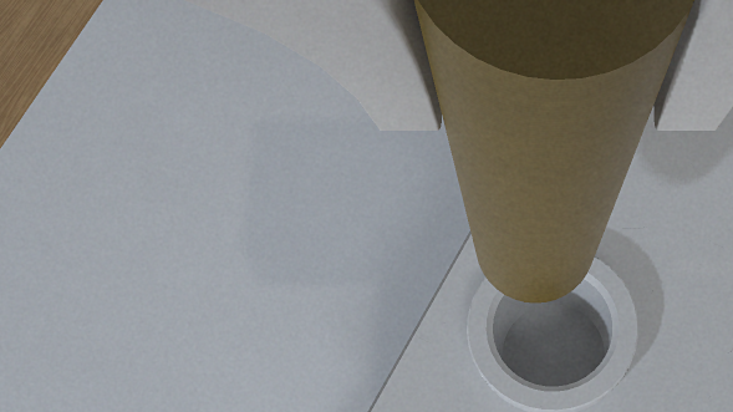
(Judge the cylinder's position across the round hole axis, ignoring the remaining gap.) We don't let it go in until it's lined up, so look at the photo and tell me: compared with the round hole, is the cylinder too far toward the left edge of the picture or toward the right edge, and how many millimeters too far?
Toward the left edge, 2 mm
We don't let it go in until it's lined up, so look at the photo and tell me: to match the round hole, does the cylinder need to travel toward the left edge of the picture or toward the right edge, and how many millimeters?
Toward the right edge, 2 mm
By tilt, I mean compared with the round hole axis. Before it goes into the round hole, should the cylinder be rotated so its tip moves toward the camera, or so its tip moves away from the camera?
It should be rotated so its tip moves toward the camera.
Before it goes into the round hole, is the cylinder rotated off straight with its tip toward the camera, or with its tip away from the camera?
It's rotated with its tip away from the camera.
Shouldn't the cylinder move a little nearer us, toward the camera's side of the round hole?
Yes
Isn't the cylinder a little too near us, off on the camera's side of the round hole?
No
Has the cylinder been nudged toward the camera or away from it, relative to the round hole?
Away from it
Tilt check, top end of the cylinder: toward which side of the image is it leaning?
Right
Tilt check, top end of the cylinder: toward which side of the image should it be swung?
Left
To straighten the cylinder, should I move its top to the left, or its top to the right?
Top to the left
